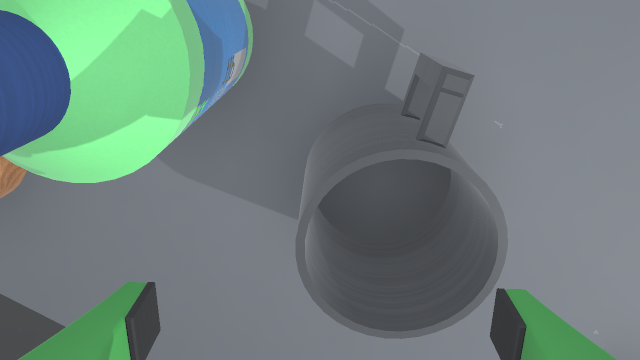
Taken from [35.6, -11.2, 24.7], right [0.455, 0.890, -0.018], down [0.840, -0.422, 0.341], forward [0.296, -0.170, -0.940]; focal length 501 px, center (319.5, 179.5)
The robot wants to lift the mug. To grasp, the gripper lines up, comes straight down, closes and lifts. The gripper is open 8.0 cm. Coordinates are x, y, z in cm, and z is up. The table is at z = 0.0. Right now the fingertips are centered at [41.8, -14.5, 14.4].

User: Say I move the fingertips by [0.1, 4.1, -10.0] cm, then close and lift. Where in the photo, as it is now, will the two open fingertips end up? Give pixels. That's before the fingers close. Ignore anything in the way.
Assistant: [319, 132] and [512, 134]

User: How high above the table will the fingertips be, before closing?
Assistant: 4.4 cm

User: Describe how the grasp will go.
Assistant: It's held firmly, and lifts cleanly.
